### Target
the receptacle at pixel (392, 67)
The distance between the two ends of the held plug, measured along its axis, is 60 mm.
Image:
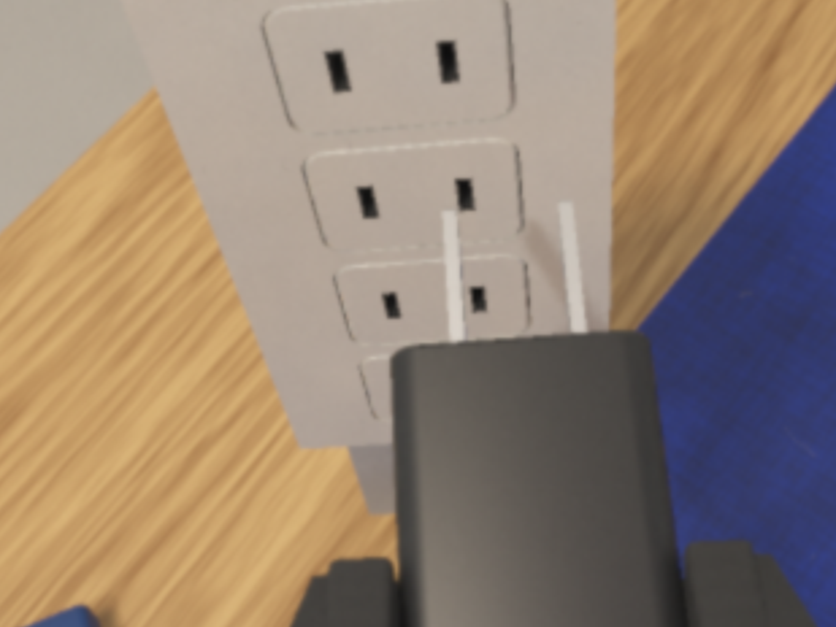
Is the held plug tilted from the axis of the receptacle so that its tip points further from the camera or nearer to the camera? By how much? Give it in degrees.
nearer, 14°

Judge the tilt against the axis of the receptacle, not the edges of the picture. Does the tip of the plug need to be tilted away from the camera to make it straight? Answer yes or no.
yes

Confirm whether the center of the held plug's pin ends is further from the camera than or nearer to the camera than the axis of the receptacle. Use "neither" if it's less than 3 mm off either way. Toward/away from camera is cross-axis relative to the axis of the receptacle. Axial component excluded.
further

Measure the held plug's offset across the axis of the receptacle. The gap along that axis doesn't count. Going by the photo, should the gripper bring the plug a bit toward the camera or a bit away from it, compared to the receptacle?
A bit toward the camera, 9 mm.

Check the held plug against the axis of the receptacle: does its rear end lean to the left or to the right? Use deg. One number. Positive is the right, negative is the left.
1

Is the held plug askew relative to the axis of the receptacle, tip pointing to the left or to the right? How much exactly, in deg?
left, 1°

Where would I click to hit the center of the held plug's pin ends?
[507, 214]

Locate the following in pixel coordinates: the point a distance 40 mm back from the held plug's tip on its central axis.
[539, 588]

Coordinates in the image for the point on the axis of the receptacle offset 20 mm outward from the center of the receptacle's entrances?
[393, 206]

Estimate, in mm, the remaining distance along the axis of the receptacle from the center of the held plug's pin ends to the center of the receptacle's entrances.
15 mm

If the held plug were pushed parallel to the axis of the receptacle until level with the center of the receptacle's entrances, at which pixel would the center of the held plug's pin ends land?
[499, 113]

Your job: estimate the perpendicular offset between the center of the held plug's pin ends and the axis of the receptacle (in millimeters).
15 mm
